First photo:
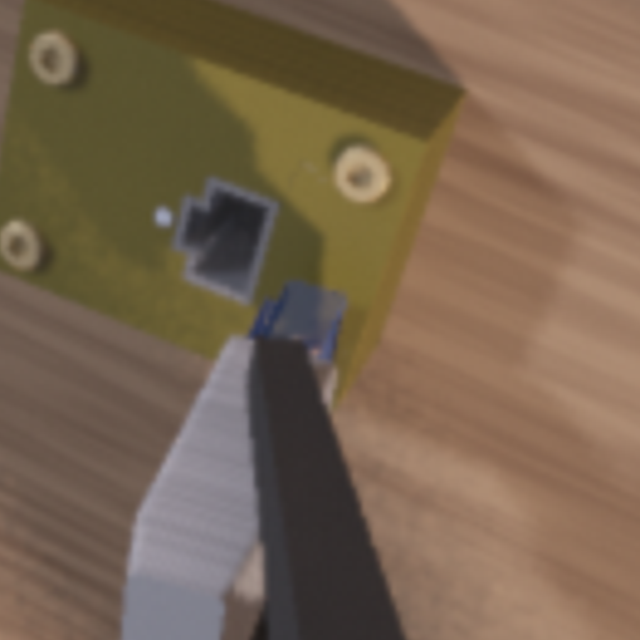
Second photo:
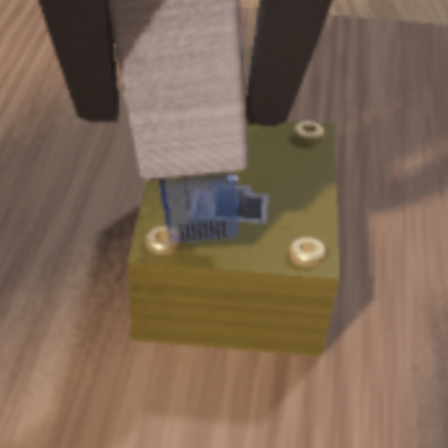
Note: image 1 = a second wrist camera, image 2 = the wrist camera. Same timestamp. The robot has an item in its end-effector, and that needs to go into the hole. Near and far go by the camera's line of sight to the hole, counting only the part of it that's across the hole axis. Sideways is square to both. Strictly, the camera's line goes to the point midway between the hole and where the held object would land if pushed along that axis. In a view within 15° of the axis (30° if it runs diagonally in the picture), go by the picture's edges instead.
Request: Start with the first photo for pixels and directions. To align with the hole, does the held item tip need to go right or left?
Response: Left
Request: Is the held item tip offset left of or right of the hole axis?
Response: Right
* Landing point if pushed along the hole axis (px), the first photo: (323, 310)
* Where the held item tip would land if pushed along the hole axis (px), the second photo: (202, 248)
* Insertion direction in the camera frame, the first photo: [0.43, -0.47, 0.78]
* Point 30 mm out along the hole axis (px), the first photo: (124, 354)
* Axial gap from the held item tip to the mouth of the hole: 4.5 mm
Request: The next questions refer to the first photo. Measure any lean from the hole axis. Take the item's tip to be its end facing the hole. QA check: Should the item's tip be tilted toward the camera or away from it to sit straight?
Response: The tip should be tilted 4.9° away from the camera.
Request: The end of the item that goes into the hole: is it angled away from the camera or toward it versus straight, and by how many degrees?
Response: Toward the camera, 4.9°
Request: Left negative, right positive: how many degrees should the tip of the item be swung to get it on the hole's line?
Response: 7.6°
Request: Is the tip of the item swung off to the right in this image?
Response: No.
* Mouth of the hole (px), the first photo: (229, 241)
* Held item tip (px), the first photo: (310, 326)
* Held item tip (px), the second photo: (203, 227)
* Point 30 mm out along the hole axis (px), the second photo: (242, 41)
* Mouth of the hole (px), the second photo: (229, 206)
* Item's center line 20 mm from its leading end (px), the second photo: (191, 124)
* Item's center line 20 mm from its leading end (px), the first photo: (261, 434)
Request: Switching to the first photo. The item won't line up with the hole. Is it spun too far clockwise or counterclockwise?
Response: It's spun 5.2° too far counterclockwise.
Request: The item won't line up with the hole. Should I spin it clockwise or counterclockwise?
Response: Spin it 5.2° clockwise.
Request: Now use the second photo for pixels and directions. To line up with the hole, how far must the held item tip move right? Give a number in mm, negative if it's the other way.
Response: 4.3
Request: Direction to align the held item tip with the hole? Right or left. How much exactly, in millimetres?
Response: 4.3 mm right
